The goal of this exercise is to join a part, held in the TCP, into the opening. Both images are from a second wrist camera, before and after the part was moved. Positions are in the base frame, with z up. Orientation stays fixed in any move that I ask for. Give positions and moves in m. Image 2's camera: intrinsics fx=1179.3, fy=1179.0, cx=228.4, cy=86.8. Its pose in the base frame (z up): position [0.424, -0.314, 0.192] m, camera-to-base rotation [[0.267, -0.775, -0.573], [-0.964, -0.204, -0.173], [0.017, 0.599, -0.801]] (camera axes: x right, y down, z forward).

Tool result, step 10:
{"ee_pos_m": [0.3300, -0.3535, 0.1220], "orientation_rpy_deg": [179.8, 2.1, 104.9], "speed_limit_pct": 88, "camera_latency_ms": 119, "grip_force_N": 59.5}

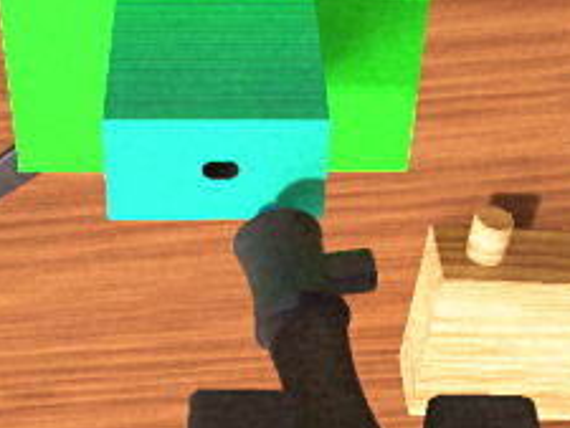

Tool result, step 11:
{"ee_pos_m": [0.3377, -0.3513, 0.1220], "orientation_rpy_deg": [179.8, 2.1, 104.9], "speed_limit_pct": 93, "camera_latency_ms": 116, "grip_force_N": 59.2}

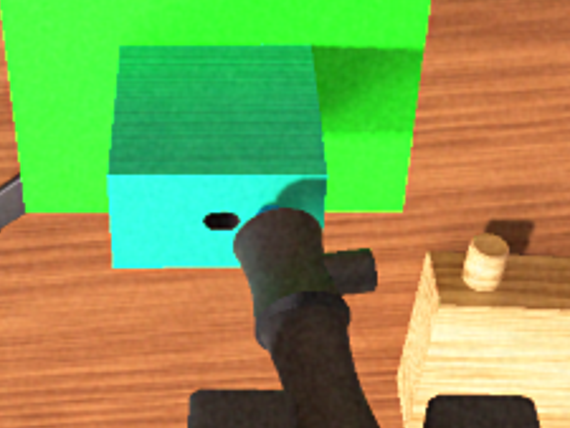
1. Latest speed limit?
93%
